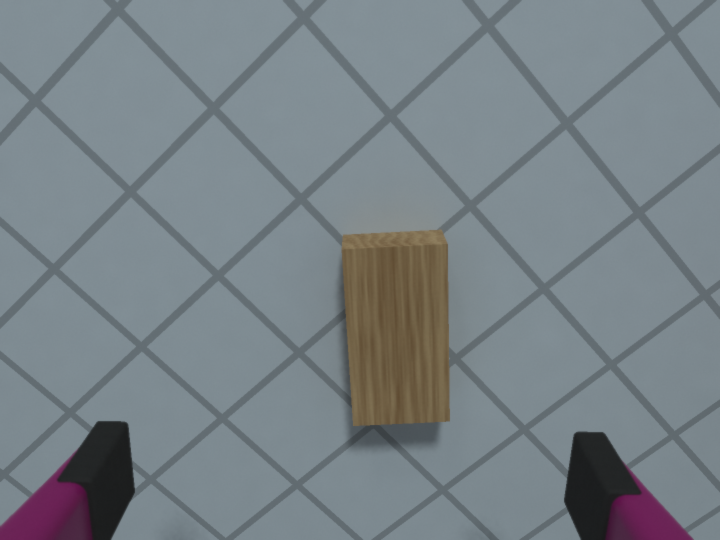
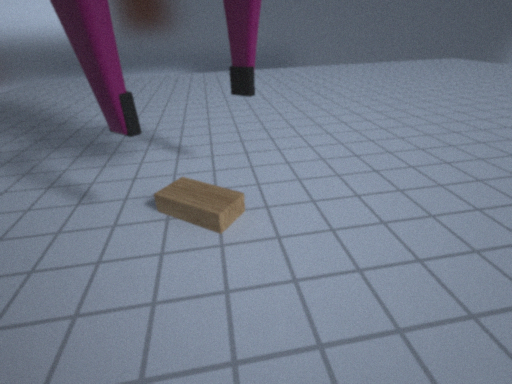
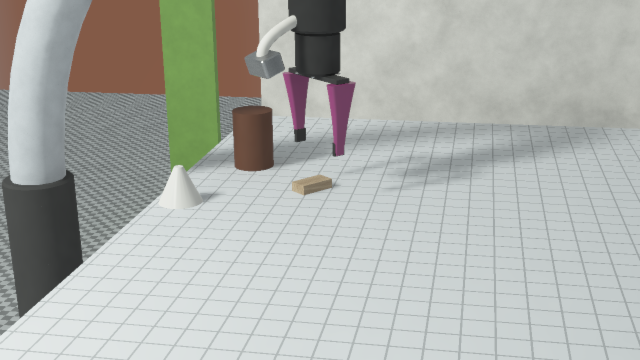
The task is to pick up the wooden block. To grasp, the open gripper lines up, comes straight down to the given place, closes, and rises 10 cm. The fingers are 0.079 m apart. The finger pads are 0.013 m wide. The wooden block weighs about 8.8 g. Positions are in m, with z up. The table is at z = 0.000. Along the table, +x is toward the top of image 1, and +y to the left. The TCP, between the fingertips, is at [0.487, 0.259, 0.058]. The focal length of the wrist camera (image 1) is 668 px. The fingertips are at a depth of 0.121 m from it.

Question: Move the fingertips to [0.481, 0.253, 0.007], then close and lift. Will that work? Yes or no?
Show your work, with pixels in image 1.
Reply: Open fingertips: [223, 359] and [531, 366]
Their height above the table: 0.007 m
Way in: clear.
The fingers overlap it by 0.006 m from their tips.
Width at the pads: 0.024 m
Once gripped, the pads press on it head-on.
Weight: about 8.8 g
Center of mass: [396, 328], 0.009 m horizontally from the middle of where it's gripped
The pads can hold that.
Answer: Yes

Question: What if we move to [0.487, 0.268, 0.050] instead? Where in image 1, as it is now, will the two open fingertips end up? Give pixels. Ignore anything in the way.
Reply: [97, 434] and [507, 443]

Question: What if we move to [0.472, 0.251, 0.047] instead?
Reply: [193, 490] and [581, 499]

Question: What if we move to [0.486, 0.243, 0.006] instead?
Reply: [260, 341] and [569, 349]

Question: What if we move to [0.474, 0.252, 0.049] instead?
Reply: [188, 487] and [584, 495]

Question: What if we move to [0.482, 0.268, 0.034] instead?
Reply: [129, 413] and [493, 421]
